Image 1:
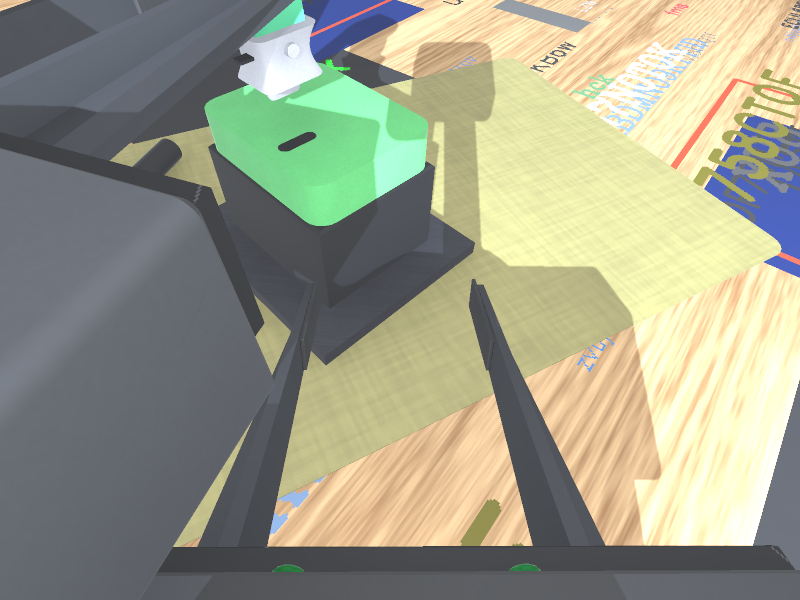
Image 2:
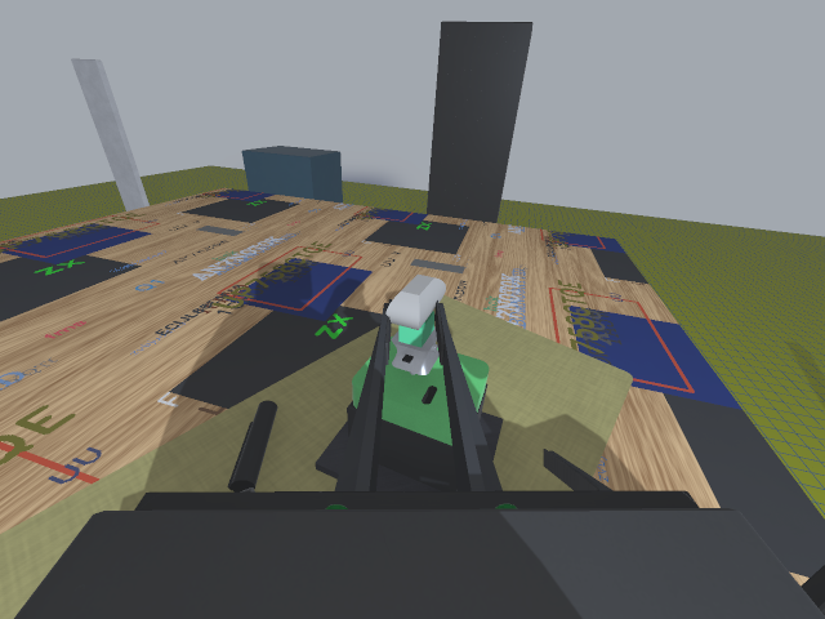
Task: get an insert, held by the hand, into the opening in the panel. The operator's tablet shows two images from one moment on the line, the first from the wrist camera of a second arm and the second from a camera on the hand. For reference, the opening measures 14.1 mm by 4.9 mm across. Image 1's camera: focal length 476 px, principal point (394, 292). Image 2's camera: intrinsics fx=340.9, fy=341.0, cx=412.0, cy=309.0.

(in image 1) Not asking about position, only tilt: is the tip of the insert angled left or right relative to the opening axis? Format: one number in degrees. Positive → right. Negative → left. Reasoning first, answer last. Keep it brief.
Tip at (284, 93)
20 mm back along its center line: (270, 25)
If it were straight, that would be at (273, 25)
The difference has a component of 3.0 px left
At about 3.6 px/mm, that's 3.0 / 3.6 = 0.8 mm
Its top leans asin(0.8 / 20) = 2° that way, so its tip points right
So: +2
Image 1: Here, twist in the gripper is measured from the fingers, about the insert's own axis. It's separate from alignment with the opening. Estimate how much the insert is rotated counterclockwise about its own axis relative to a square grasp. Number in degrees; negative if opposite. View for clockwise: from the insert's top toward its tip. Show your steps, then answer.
Across its tip, its midline runs from (270, 99) to (297, 87)
Square in the fingers, that would run from (275, 101) to (292, 85)
So it's rolled about 24° clockwise
So: -24
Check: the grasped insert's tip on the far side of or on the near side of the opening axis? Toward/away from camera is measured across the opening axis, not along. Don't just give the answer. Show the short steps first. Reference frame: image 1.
Image 1: tip at (284, 93), opening at (297, 141)
Image 2: tip at (416, 368), opening at (429, 394)
Let g be the gap along the axis, d the offset away from image 1's camera, and s the offset to the right in image 1
s ≈ -1.6 mm
In image 1 it looks 14.7 mm out along the axis: 0.85 g + 0.53 d = 14.7
In image 2 it looks -8.4 mm across the axis (right is positive): -0.68 d + 0.74 s = -8.4
Solving: g = 10.7 mm, d = 10.6 mm
So: far side
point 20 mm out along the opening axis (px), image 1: (287, 79)
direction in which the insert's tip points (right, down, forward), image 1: [0.02, 0.64, 0.77]
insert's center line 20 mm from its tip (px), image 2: (416, 336)
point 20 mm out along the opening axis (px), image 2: (433, 364)
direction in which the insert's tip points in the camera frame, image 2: [-0.02, 0.85, 0.52]
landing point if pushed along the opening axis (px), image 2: (414, 383)
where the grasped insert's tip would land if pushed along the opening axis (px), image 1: (289, 124)
